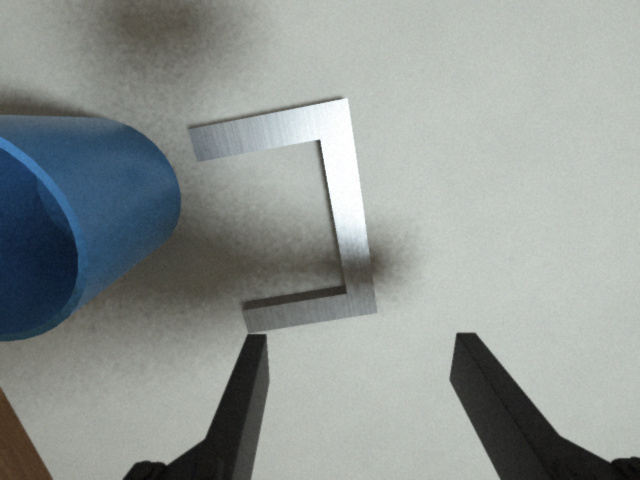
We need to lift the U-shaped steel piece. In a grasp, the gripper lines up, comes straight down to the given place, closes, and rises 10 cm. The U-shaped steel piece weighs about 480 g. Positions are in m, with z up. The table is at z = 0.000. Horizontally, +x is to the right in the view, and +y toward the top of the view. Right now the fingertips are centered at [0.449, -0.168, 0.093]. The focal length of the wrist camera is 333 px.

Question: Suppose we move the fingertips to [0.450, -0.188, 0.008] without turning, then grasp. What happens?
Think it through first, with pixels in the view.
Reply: Open fingertips: [289, 299] and [401, 299]
Their height above the table: 0.008 m
Way in: a finger hits the U-shaped steel piece at [288, 318].
Answer: A finger hits the U-shaped steel piece on the way in.
